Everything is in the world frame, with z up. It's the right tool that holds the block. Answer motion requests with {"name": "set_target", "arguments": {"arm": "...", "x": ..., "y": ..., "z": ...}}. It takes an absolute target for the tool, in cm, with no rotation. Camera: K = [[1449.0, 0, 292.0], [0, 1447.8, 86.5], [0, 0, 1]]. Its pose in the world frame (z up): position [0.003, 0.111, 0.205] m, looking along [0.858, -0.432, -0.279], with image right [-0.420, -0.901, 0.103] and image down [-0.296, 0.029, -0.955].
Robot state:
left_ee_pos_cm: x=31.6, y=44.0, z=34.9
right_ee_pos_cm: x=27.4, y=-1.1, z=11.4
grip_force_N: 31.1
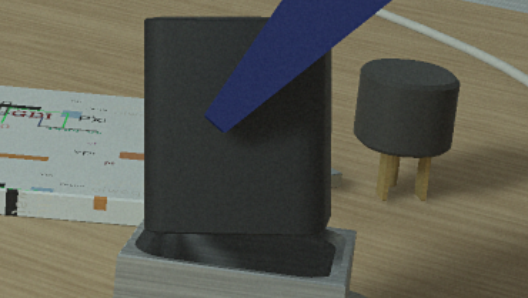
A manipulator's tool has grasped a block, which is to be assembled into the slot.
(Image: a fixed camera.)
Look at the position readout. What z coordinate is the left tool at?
34.9 cm
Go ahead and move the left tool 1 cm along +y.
{"name": "set_target", "arguments": {"arm": "left", "x": 31.6, "y": 45.0, "z": 34.9}}
